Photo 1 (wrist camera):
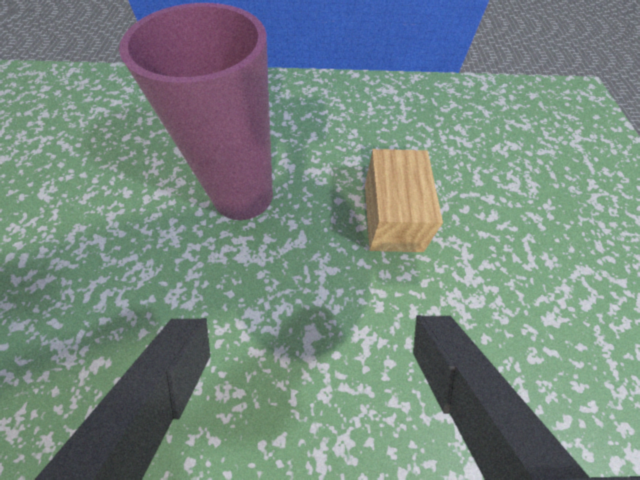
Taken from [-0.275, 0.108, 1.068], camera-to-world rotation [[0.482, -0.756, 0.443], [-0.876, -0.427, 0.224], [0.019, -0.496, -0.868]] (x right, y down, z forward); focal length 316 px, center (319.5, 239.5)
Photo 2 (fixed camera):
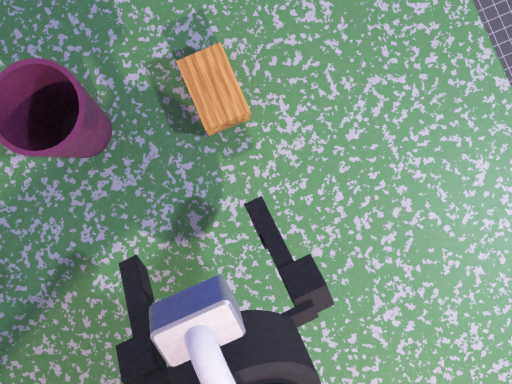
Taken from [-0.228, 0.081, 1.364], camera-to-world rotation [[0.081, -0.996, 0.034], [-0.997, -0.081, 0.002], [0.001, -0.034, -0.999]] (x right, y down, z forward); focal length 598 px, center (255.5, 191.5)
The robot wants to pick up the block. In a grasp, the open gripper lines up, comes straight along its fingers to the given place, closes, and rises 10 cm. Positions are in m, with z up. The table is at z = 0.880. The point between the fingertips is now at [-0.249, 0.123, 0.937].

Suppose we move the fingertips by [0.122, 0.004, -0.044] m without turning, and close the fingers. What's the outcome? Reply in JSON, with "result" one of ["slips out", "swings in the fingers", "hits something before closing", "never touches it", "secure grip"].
{"result": "secure grip"}

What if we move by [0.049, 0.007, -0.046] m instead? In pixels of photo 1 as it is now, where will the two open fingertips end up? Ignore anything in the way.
[273, 276] and [410, 275]

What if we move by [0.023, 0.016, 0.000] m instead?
[213, 273] and [398, 272]

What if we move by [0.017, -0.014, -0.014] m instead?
[266, 325] and [447, 323]

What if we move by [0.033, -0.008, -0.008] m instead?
[272, 286] and [450, 284]
